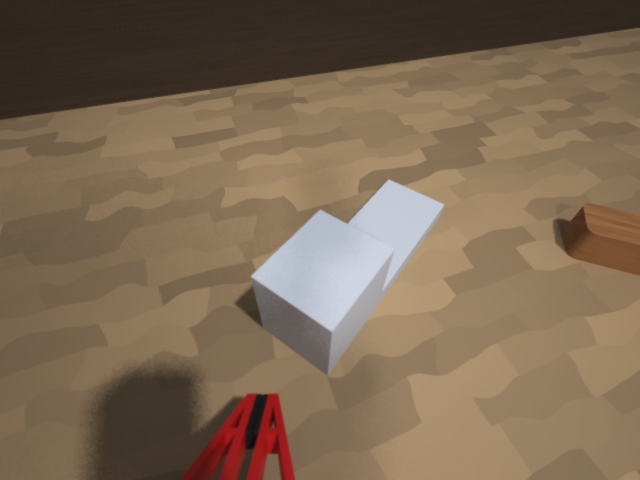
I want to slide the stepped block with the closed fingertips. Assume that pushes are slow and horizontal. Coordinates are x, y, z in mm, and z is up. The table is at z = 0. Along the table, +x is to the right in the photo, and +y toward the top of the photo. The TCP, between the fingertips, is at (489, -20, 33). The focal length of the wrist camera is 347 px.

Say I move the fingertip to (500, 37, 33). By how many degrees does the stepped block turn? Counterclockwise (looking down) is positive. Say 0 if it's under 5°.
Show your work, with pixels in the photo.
The push goes from (262, 401) to (298, 275).
In the photo, it goes mostly up.
The center of mass is at (345, 271). Projected to the push's height, it's at (347, 255).
The push's line passes left of the center of mass.
Pushing up, left of the center of mass, turns it clockwise.
Answer: -10

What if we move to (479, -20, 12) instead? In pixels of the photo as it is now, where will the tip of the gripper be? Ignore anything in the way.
(245, 415)
